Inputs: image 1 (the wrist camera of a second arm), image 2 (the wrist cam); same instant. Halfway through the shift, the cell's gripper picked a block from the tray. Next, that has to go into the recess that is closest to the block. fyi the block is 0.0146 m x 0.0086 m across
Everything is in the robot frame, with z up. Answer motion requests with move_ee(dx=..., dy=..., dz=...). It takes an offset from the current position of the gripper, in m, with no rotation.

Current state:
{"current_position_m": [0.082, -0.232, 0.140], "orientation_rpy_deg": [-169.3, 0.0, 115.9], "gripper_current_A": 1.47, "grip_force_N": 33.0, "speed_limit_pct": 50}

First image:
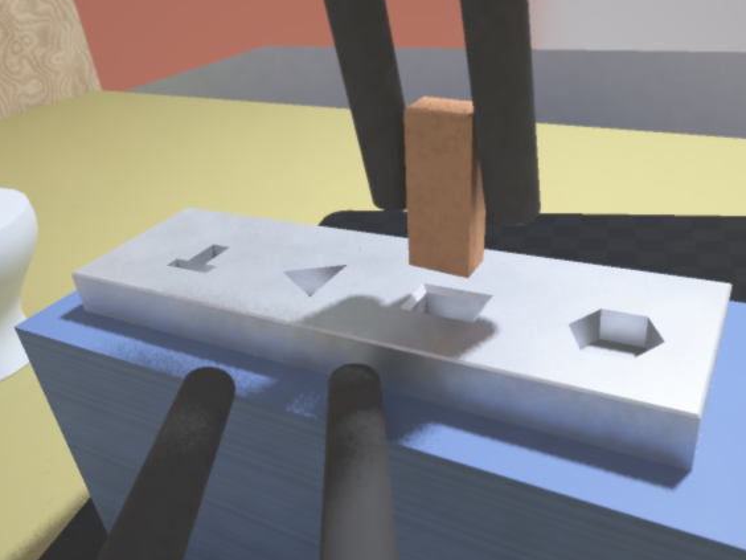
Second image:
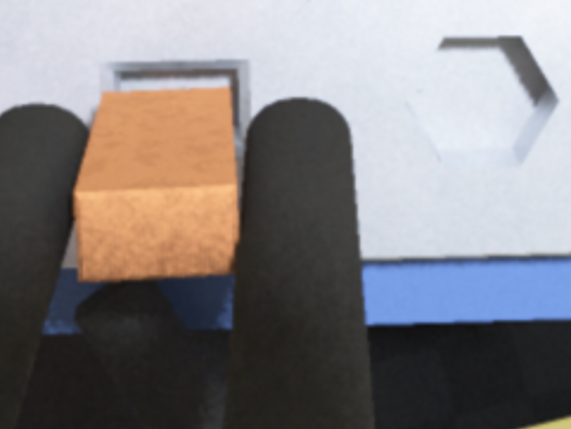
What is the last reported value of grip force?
33.0 N
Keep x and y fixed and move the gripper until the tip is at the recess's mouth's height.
move_ee(dx=0.000, dy=0.000, dz=-0.009)
